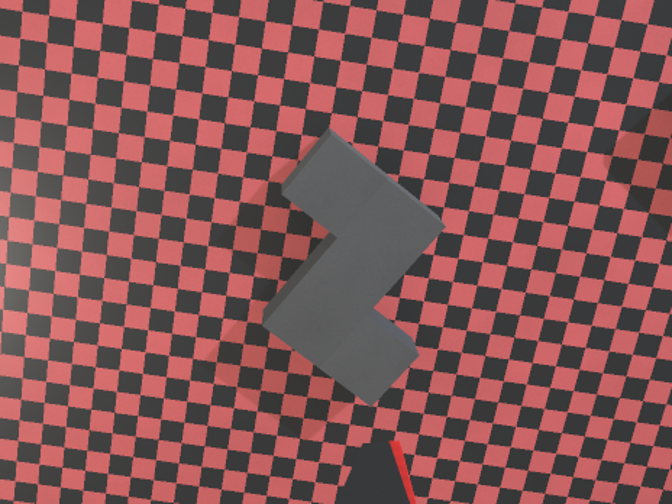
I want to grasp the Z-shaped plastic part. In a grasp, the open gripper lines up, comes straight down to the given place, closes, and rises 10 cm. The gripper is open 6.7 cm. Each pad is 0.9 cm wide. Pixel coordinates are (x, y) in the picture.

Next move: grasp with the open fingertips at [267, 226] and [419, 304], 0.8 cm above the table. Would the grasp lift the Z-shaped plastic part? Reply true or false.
true
